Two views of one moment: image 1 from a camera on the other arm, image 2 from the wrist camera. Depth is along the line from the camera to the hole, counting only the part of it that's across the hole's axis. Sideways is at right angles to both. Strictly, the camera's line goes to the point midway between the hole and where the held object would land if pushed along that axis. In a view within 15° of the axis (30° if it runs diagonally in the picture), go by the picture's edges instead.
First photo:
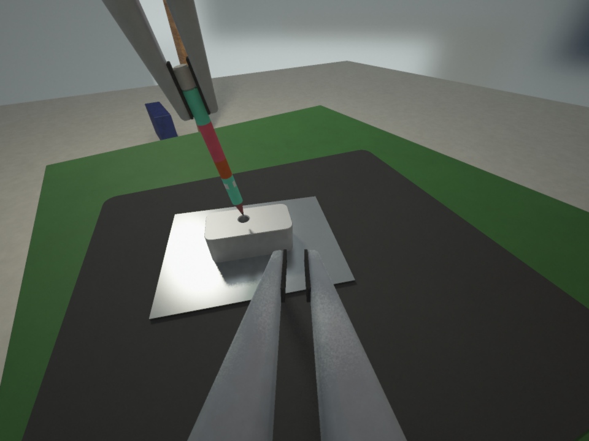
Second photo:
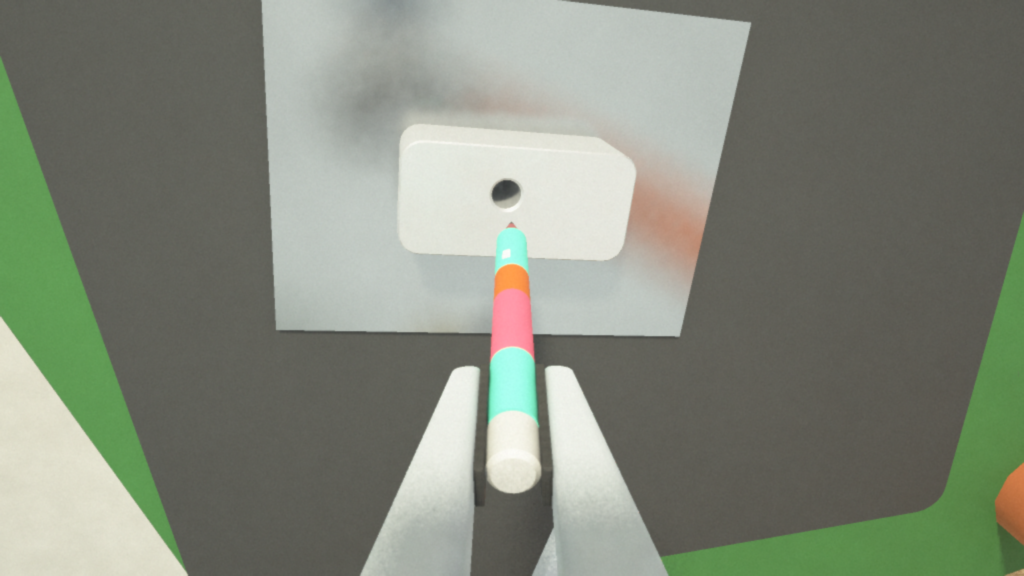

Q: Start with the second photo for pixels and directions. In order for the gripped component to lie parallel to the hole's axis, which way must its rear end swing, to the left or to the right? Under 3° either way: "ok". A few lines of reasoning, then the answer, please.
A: Leading end at x=511, y=222
50 mm back along its center line: x=511, y=284
If it were straight, that would be at x=540, y=278
The difference has a component of 27.8 px to the left
At about 3.6 px/mm, that's 27.8 / 3.6 = 7.7 mm
Its rear end leans asin(7.7 / 50) = 9° that way, so its leading end points to the right
Final answer: right

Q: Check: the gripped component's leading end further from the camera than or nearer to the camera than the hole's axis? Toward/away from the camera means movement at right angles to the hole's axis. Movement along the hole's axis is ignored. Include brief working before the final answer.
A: The second photo: leading end at x=511, y=222, hole at x=506, y=195
The first photo: leading end at x=243, y=215, hole at x=243, y=218
Let g be the gap along the axis, d the offset away from the second photo's camera, and s the offset to the right in the second photo
s ≈ -3.2 mm
In the second photo it looks 9.1 mm out along the axis: 0.31 g + 0.95 d + 0.02 s = 9.1
In the first photo it looks 3.3 mm out along the axis: 0.77 g - 0.56 d + 0.32 s = 3.3
Solving: g = 10.2 mm, d = 6.3 mm
Final answer: further
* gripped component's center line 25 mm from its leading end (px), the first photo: x=235, y=195
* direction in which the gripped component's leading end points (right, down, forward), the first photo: [0.15, 0.69, 0.71]
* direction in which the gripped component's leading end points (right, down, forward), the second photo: [0.00, -0.43, 0.90]
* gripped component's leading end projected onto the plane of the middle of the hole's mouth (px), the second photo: x=506, y=214
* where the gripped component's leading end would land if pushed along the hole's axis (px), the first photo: x=244, y=223
